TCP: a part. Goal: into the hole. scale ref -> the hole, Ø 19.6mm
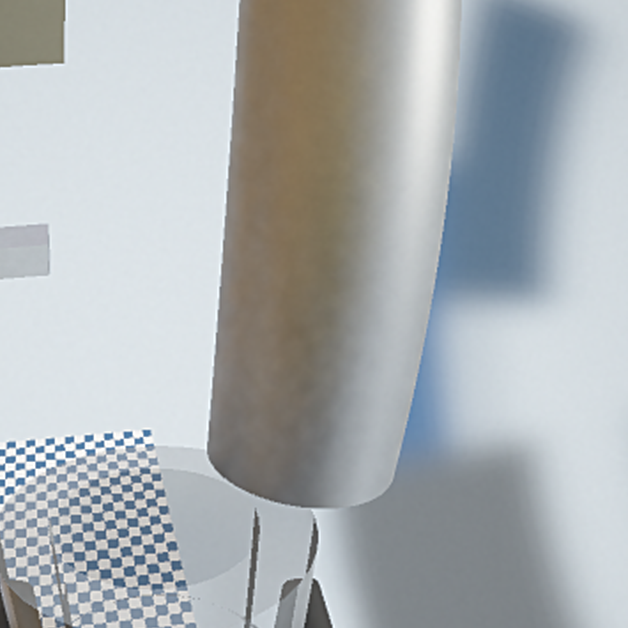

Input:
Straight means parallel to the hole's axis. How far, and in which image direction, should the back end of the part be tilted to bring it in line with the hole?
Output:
3° to the left
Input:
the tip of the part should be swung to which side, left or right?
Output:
right
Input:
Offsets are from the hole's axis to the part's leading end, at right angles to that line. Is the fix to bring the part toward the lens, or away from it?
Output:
Toward the lens, 7.1 mm.
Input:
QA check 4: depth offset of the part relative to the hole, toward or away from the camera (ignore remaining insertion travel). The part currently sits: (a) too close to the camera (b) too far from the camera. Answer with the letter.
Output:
b
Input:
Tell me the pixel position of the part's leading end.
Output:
(301, 455)
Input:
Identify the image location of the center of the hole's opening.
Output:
(154, 519)
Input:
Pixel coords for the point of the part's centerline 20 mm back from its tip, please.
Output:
(330, 255)
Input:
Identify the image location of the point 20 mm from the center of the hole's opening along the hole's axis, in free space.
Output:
(150, 306)
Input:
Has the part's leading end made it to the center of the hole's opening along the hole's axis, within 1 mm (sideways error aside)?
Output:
no
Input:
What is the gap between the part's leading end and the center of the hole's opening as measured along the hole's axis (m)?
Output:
0.0038
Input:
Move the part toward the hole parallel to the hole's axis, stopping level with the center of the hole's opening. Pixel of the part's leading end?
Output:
(297, 487)
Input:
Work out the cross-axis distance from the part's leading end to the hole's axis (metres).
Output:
0.0156
